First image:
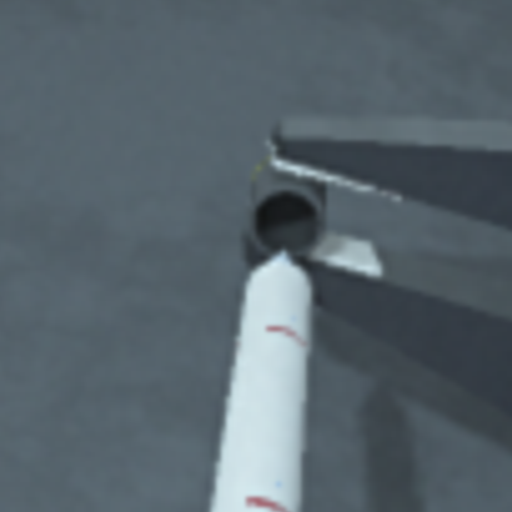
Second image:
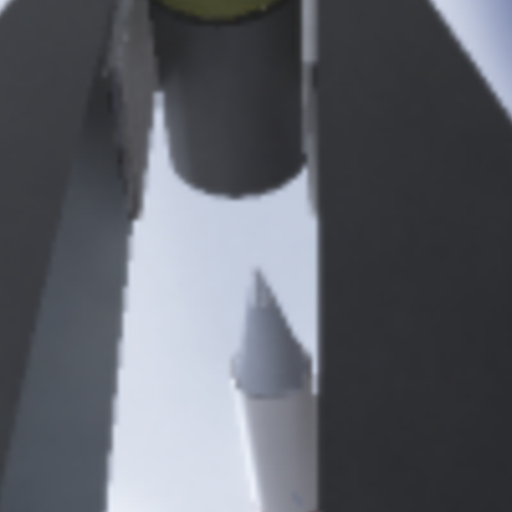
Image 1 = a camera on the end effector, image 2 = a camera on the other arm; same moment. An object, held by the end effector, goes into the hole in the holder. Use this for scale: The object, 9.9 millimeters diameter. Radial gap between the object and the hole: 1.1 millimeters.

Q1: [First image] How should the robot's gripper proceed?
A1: It's lined up and straight, so push it straight in.
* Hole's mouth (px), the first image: [286, 223]
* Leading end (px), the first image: [282, 256]
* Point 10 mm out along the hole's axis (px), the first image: [285, 238]
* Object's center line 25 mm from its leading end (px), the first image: [277, 308]
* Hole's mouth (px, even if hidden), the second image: [240, 150]
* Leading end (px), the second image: [257, 272]
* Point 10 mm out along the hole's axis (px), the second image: [247, 217]
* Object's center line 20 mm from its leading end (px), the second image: [272, 380]
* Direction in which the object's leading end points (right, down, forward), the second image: [-0.05, -0.76, -0.64]
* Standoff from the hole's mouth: 19.0 mm
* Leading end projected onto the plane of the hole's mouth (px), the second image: [244, 148]
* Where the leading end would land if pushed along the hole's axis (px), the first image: [284, 224]
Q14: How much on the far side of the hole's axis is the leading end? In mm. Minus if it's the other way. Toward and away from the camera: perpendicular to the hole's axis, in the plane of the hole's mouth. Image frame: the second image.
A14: 0.2
